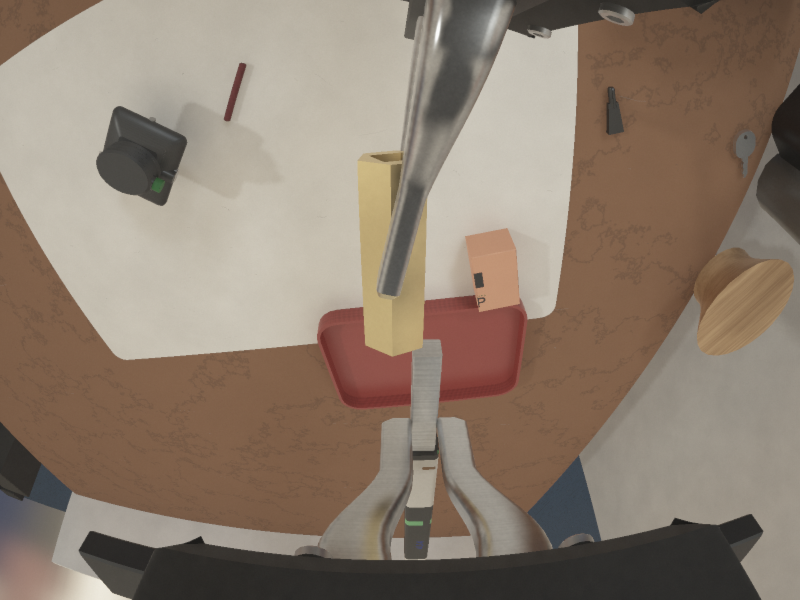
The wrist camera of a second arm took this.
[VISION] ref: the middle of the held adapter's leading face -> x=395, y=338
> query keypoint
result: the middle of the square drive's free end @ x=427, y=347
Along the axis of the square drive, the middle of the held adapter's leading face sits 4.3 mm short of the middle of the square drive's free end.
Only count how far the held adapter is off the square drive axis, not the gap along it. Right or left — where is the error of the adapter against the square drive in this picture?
Left
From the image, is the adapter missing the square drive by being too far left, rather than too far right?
Yes
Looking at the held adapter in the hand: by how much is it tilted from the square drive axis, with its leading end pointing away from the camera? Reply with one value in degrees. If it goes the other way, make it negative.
0
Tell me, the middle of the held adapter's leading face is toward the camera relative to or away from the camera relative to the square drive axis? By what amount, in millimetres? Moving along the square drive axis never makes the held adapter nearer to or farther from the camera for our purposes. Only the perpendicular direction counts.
toward, 2.5 mm
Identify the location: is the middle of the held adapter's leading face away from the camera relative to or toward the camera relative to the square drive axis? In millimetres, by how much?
toward, 2.5 mm
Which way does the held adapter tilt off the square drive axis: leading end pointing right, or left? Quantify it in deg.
0 degrees
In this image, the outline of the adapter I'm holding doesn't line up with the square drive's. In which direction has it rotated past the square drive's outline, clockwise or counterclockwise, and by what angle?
Counterclockwise, 26°.
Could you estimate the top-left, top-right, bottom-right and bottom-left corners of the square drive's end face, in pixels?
x=412, y=339, x=440, y=339, x=442, y=356, x=412, y=356
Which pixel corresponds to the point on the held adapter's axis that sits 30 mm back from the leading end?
x=394, y=197
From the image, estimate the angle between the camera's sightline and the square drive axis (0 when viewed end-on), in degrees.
53 degrees
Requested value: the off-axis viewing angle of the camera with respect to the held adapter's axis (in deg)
55 degrees
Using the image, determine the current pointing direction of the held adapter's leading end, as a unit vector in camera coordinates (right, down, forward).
[0.00, 0.87, 0.50]
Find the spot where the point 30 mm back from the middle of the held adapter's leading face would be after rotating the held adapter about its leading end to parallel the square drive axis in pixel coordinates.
x=394, y=197
